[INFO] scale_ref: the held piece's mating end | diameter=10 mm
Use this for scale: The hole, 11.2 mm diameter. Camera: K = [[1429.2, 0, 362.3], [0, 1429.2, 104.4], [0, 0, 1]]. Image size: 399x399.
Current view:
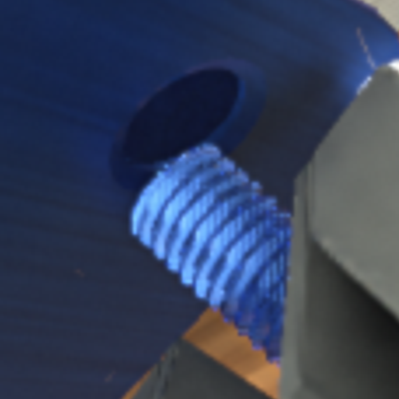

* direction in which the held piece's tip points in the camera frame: [-0.73, -0.60, 0.33]
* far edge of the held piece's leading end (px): [187, 208]
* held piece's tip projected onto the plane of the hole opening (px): [167, 179]
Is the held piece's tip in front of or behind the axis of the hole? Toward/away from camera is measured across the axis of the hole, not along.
behind
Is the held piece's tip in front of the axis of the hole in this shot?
no
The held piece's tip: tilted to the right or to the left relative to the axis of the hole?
left
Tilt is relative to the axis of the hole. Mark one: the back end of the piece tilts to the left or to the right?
right
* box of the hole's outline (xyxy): [128, 74, 249, 177]
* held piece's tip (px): [174, 189]
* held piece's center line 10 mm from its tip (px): [260, 268]
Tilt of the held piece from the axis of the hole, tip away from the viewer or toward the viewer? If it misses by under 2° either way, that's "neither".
toward
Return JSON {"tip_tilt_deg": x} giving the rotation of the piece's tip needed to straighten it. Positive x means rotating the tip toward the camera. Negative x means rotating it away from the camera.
{"tip_tilt_deg": -8}
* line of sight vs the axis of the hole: 58°
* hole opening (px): [190, 127]
